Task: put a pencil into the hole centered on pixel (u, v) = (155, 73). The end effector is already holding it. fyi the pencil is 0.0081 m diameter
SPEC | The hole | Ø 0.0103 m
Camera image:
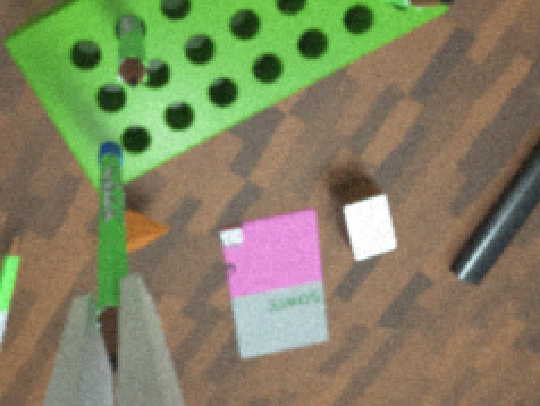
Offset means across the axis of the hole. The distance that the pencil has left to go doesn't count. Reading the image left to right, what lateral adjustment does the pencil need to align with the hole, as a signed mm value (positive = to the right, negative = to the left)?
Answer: +16 mm
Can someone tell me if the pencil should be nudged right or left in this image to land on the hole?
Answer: It should be nudged right.
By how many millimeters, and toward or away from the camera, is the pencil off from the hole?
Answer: 26 mm away from the camera.
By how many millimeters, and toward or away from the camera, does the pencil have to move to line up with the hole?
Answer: 26 mm toward the camera.
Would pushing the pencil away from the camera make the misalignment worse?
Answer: Yes
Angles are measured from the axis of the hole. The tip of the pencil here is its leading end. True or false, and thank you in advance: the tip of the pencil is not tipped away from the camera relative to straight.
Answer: True
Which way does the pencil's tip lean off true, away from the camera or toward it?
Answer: Toward
